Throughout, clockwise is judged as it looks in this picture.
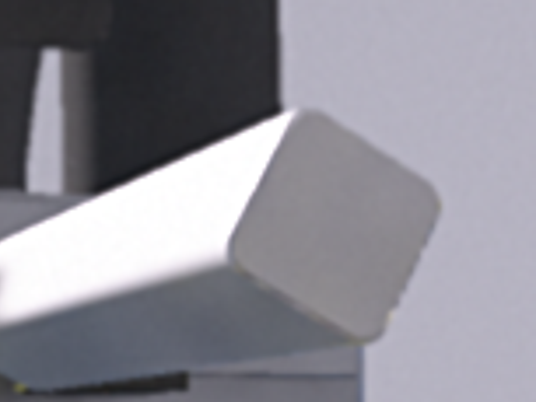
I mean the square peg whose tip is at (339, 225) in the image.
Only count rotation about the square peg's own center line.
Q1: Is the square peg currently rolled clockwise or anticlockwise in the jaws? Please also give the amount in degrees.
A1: 27° clockwise

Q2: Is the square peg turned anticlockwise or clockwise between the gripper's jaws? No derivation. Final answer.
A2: clockwise
